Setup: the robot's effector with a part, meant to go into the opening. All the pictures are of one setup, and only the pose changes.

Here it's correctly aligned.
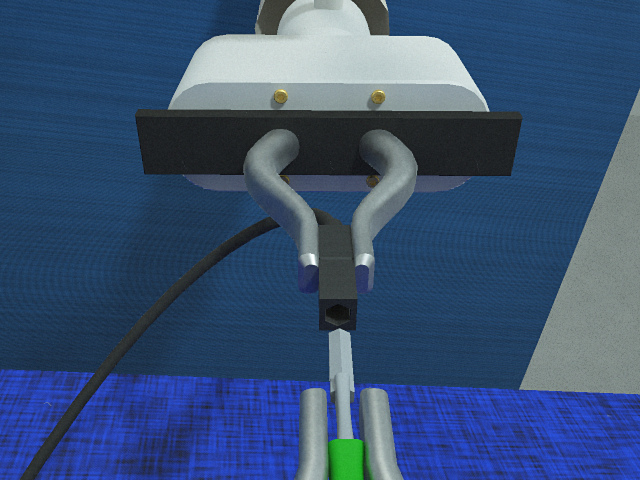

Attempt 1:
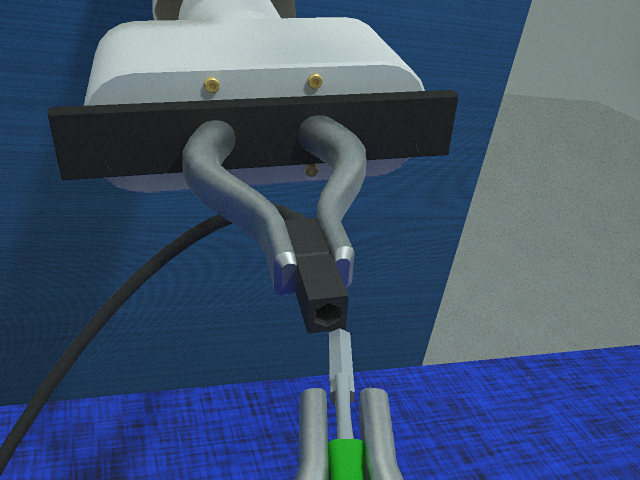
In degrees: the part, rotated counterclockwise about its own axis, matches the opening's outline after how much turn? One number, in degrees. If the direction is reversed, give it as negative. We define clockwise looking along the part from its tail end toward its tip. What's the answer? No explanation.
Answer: -1.7
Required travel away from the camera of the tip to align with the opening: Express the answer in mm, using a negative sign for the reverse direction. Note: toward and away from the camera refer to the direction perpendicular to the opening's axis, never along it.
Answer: -7.1
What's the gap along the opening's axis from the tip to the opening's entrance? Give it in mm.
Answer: 0.6 mm

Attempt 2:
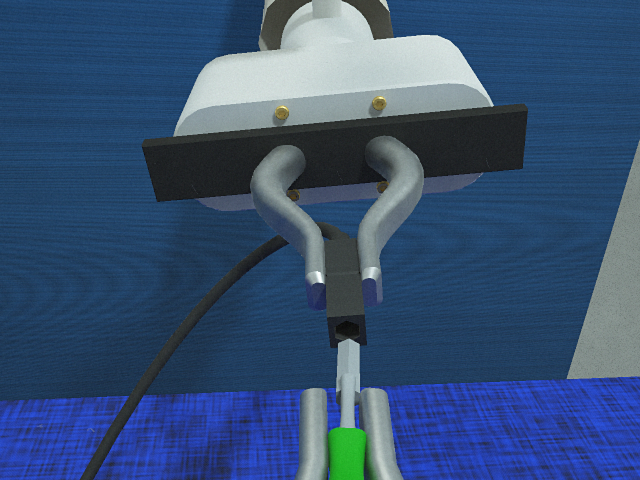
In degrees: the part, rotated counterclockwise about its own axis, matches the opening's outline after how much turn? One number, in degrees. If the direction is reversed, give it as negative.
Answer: 6.2
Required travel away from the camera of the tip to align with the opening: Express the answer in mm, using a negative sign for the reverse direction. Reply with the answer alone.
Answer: 0.0
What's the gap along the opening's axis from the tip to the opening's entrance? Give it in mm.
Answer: 5.7 mm

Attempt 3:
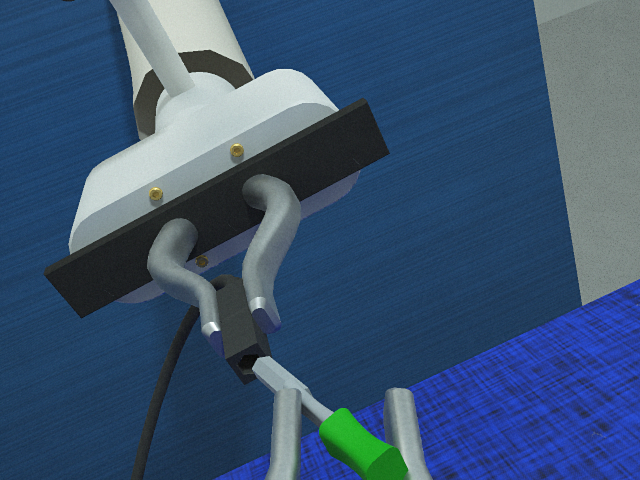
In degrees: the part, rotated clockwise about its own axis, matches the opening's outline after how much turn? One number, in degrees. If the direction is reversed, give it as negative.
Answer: -4.4
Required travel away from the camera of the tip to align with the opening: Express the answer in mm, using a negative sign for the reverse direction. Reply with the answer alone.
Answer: 8.3
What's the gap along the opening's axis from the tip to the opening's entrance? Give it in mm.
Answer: 12.4 mm

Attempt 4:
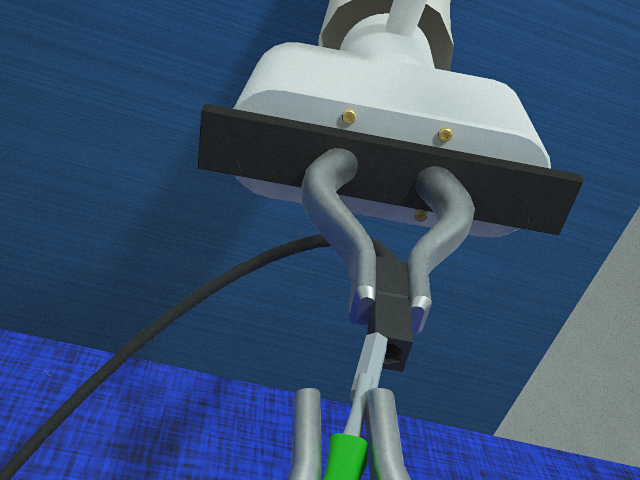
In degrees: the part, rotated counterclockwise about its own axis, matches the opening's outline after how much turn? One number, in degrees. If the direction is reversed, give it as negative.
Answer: -8.9
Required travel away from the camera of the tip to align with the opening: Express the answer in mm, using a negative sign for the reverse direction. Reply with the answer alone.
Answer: 6.0
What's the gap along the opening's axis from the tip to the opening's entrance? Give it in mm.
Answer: 2.2 mm
